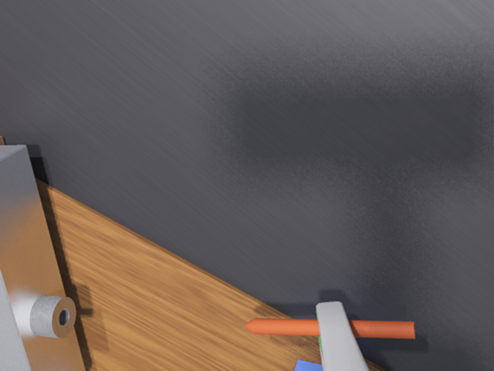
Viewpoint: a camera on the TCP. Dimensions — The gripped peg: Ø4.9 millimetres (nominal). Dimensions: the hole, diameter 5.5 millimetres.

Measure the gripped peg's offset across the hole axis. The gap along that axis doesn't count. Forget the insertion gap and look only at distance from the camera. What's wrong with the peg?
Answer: Too far from the camera.

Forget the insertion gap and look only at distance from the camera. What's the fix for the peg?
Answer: Move it toward the camera.

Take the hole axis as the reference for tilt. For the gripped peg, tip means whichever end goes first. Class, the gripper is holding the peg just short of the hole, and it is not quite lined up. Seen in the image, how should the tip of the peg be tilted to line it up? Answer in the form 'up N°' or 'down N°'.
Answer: up 3°

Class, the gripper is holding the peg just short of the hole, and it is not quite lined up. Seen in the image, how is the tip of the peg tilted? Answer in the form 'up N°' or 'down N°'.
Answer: down 3°

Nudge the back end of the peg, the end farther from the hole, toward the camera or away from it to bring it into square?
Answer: Away from it

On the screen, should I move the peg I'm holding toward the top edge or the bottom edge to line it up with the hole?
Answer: bottom

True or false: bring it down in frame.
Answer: True
